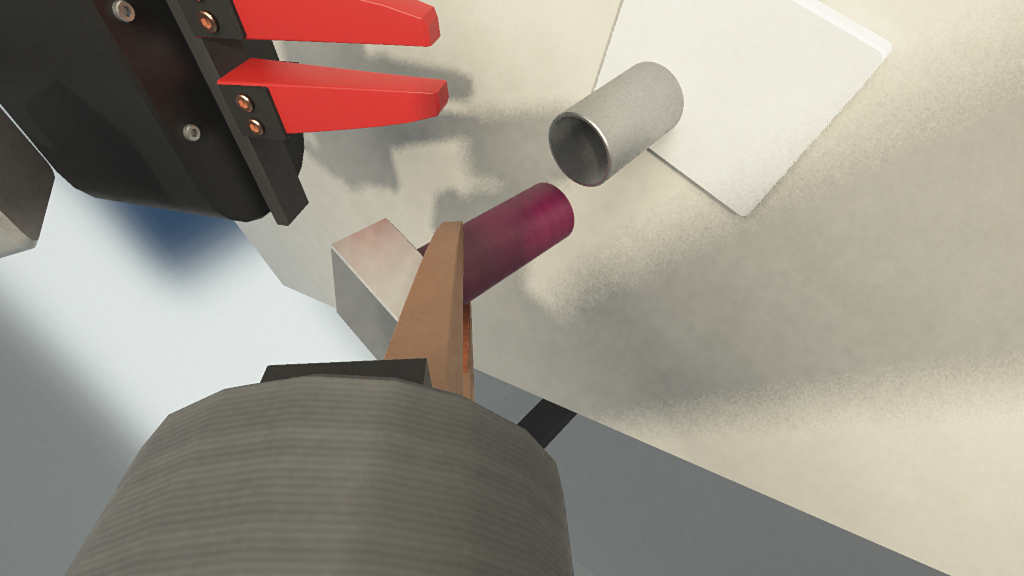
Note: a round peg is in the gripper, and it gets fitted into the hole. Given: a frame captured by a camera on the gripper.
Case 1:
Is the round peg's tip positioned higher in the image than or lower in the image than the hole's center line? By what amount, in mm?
11.3 mm lower
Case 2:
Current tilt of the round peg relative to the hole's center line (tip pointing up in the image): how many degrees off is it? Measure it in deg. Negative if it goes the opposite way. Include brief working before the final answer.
Tip at (550, 211)
50 mm back along its center line: (453, 270)
If it were straight, that would be at (454, 285)
The difference has a component of 13.5 px up in the image
At about 2.95 px/mm, that's 13.5 / 2.95 = 4.6 mm
Its tail end leans asin(4.6 / 50) = 5° that way, so its tip points down in the image
=> -5
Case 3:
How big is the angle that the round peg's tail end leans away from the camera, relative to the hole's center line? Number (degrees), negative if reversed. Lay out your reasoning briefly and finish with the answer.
Tip at (550, 211)
50 mm back along its center line: (453, 270)
If it were straight, that would be at (454, 285)
The difference has a component of 6.5 px closer to the camera
At about 1.05 px/mm, that's 6.5 / 1.05 = 6.2 mm
Its tail end leans asin(6.2 / 50) = 7° that way, so its tip points farther from the camera
=> -7
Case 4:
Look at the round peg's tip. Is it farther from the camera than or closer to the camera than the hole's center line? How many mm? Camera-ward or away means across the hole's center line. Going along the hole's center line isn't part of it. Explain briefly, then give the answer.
Tip at (550, 211), hole at (578, 151)
Gap along the axis ≈ 4.5 mm
Pushed straight in, it lands at (558, 205)
Its miss has a component of 47.5 px farther from the camera
Scale that way ≈ 1.71 px/mm
Offset = 47.5 / 1.71 = 27.8 mm
=> 27.8 mm farther
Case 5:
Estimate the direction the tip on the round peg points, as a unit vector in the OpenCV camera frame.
[0.69, -0.48, 0.54]
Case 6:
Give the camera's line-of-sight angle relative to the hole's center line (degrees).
50
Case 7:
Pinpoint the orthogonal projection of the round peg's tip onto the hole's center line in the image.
(569, 157)
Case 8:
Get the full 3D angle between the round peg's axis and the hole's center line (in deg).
9
